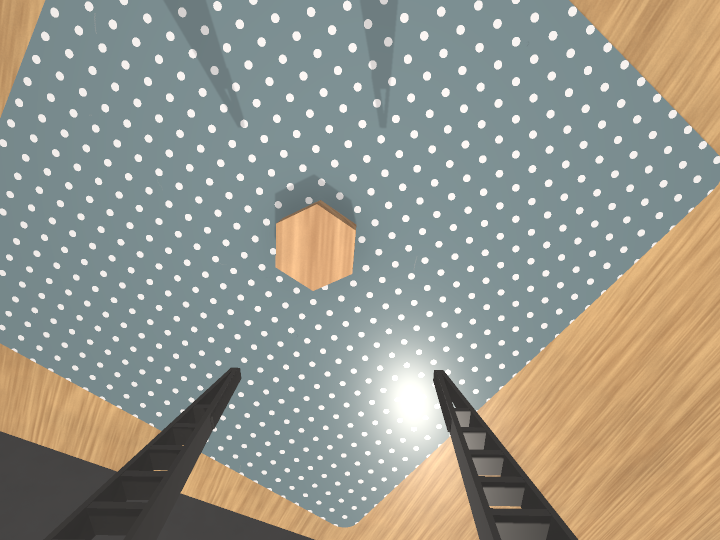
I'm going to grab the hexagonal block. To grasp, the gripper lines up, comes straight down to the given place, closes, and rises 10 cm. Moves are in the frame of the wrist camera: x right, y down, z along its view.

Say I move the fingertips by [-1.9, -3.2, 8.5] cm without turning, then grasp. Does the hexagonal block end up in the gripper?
No
